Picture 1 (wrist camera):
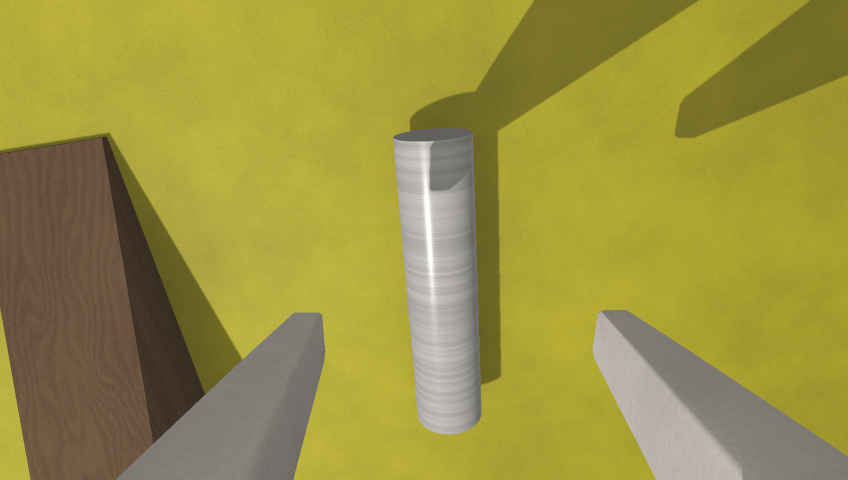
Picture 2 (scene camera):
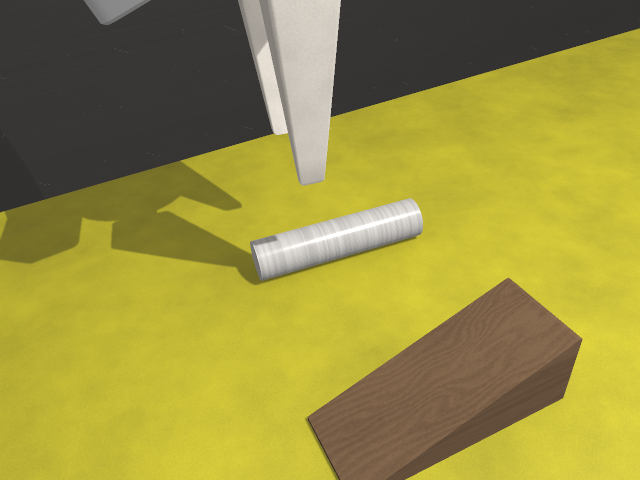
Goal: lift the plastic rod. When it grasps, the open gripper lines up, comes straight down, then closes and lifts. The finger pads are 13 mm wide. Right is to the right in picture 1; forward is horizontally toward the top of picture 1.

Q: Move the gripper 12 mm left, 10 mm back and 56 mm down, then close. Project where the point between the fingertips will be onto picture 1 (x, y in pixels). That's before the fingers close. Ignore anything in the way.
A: (412, 272)

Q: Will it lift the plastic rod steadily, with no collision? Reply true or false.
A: false

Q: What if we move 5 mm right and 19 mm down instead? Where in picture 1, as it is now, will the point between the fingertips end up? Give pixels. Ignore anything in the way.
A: (473, 294)

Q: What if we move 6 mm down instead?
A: (458, 320)

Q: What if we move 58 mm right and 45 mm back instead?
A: (669, 475)
